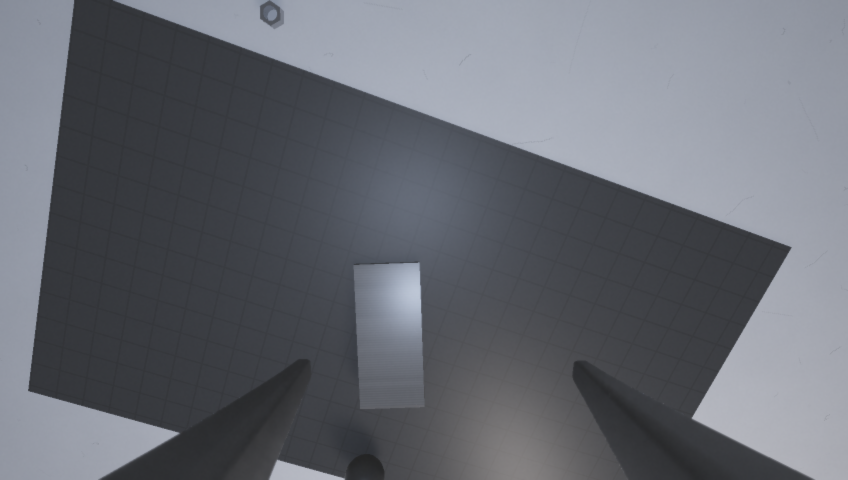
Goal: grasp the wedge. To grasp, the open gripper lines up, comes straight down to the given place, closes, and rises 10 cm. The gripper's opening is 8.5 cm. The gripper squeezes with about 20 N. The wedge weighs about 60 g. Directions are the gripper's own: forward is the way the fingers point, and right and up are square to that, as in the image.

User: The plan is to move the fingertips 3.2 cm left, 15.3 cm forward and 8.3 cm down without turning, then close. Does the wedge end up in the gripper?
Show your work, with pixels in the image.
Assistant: Open fingertips: (334, 351) and (443, 352)
Their height above the table: 0.6 cm
Way in: clear.
The fingers overlap it by 1.0 cm from their tips.
Width at the pads: 4.9 cm
Once gripped, the pads press on it head-on.
Weight: about 60 g
Center of mass: (390, 350), 0.3 cm horizontally from the middle of where it's gripped
The pads can hold that.
Answer: Yes.
